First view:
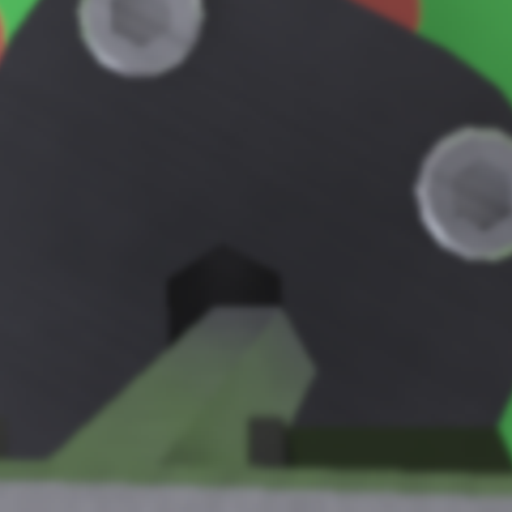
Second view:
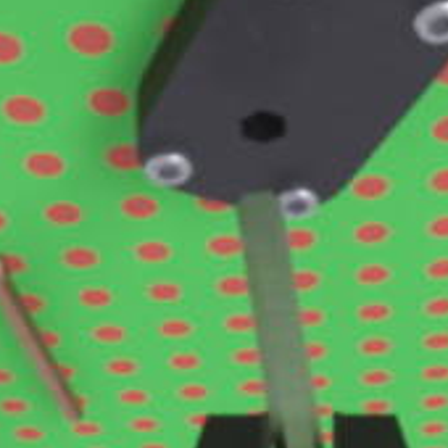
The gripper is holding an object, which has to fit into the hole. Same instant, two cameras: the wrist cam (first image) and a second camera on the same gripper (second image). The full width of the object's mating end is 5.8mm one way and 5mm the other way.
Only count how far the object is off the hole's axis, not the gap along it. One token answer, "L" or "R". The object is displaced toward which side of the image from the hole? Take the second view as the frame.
L
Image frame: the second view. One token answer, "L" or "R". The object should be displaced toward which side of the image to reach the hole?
R
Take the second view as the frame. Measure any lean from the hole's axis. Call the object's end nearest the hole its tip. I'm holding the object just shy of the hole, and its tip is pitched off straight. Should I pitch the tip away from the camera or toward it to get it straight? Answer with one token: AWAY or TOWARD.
AWAY
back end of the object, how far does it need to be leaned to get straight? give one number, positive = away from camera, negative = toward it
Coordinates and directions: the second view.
-3°
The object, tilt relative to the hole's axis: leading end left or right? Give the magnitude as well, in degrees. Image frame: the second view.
6° left
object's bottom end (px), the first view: (249, 368)
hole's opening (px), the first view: (225, 312)
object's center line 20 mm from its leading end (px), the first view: (195, 442)
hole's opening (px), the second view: (263, 127)
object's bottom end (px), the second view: (257, 201)
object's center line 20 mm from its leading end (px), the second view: (281, 344)
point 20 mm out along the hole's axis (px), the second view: (269, 257)
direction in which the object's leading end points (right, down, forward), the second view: [-0.15, -0.91, 0.38]
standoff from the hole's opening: 12.0 mm
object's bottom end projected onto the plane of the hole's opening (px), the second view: (254, 124)
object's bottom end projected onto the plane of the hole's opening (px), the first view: (248, 324)
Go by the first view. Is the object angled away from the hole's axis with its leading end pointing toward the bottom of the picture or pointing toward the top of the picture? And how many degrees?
3° down
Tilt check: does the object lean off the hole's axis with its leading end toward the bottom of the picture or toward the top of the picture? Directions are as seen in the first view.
down
